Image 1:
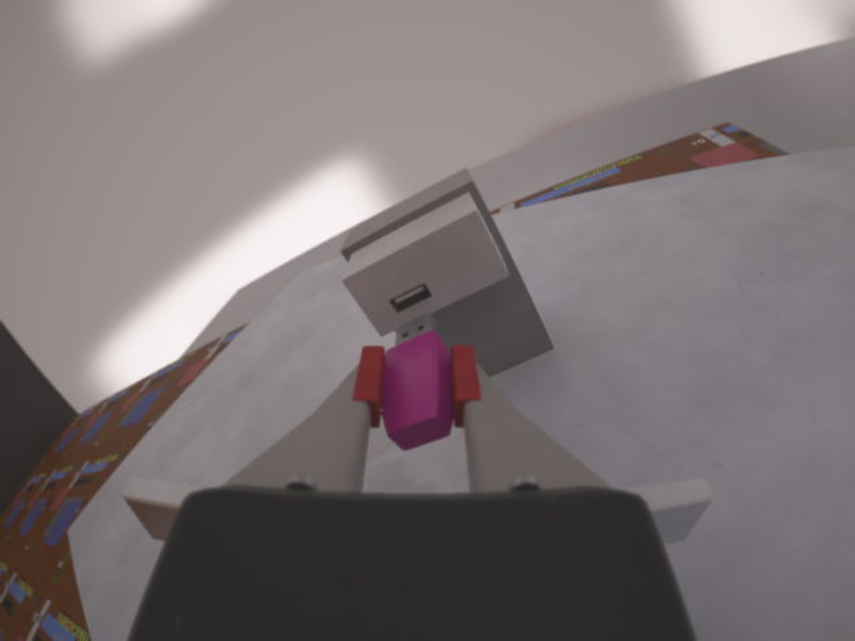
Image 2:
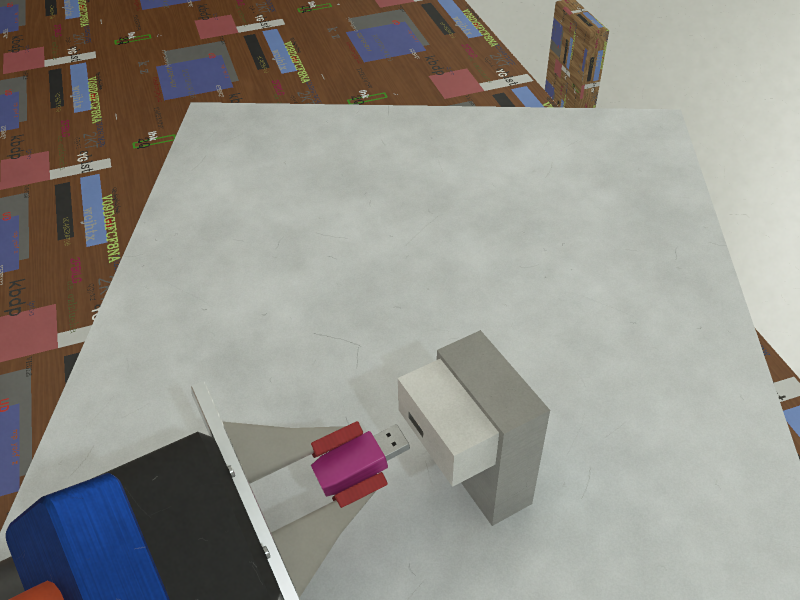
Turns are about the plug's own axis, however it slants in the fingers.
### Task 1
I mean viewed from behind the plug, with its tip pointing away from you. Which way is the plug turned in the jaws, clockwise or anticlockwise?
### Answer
anticlockwise

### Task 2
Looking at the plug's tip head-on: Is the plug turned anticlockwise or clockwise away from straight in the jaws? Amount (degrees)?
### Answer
clockwise, 28.8 degrees

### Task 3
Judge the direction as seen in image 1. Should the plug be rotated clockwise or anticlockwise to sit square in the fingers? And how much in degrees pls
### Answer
clockwise, 28.8 degrees
